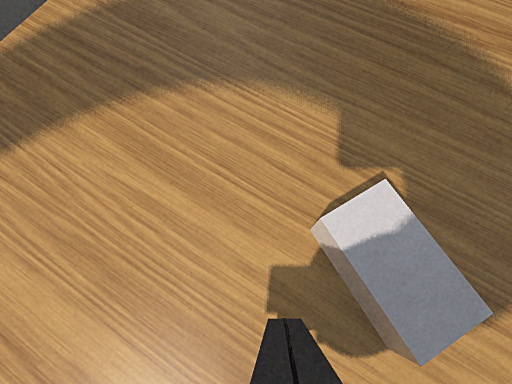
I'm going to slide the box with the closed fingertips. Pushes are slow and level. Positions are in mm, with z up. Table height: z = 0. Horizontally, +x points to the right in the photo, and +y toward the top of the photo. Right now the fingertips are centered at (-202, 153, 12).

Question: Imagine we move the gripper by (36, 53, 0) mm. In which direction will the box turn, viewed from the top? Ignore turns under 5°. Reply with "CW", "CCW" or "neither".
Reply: CW

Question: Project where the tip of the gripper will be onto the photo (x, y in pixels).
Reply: (348, 221)

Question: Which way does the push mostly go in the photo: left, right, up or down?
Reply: up
